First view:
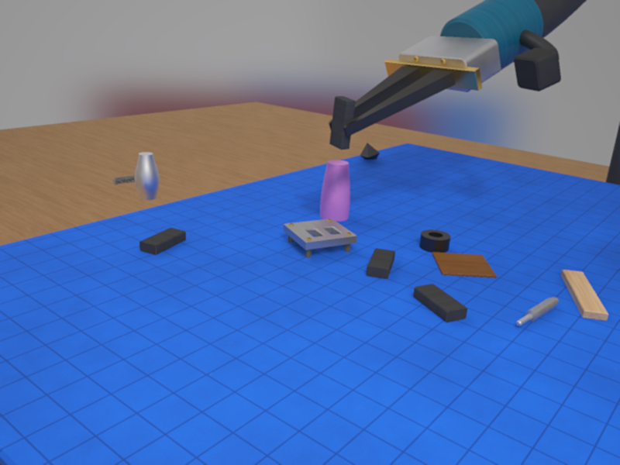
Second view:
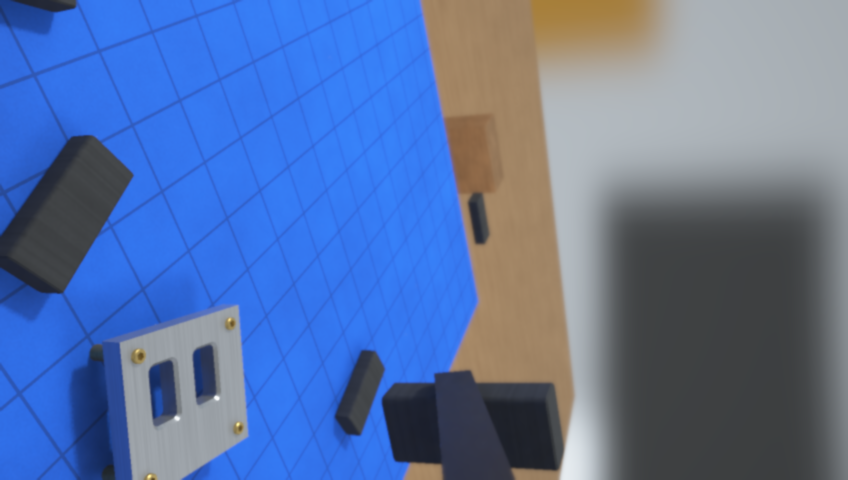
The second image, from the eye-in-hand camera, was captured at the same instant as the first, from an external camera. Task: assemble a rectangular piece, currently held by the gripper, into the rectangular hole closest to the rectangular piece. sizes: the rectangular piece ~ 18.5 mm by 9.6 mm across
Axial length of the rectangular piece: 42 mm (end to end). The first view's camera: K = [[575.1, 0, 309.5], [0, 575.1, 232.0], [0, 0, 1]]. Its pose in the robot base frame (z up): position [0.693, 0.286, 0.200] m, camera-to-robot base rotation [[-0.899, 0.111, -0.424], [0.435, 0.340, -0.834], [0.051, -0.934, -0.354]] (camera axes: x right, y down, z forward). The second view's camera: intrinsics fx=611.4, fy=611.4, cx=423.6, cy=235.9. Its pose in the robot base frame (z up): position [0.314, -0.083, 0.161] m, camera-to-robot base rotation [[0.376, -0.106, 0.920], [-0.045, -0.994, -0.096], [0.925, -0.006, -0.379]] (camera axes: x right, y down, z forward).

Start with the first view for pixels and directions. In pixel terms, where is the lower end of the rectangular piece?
[339, 146]

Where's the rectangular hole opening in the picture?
[332, 230]

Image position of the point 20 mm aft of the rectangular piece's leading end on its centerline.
[342, 123]

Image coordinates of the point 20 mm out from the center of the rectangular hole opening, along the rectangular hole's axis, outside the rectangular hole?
[333, 209]

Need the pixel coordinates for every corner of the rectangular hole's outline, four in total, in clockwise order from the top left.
[322, 227], [332, 226], [341, 233], [332, 234]

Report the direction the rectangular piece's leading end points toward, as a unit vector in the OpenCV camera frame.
[-0.10, 0.90, 0.43]

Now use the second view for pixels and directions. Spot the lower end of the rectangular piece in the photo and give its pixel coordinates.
[394, 421]

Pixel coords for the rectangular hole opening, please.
[165, 393]

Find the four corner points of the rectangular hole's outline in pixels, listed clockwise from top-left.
[150, 368], [175, 358], [180, 416], [155, 428]

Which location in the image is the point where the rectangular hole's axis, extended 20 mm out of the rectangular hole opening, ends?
[217, 399]

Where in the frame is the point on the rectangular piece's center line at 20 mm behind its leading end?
[467, 423]

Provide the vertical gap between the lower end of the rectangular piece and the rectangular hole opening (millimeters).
77.7

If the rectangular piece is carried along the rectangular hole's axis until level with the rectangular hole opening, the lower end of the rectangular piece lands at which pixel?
[163, 394]

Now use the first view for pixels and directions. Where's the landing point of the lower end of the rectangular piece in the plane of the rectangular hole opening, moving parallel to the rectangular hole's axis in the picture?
[333, 230]

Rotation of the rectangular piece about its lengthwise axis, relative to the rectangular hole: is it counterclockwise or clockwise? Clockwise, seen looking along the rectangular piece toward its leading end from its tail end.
counterclockwise

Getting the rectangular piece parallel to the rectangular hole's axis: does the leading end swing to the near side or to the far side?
near side

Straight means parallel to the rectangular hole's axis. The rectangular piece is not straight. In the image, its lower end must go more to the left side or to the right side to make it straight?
right

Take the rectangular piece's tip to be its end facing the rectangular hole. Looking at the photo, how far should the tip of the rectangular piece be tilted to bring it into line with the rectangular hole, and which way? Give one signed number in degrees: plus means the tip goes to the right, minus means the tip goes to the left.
2.9°

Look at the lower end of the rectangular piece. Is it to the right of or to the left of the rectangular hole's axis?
right

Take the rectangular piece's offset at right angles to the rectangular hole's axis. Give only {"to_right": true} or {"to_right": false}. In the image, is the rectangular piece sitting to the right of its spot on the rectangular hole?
{"to_right": true}

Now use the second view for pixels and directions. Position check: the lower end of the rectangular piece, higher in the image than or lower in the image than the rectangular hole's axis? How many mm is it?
0.3 mm lower
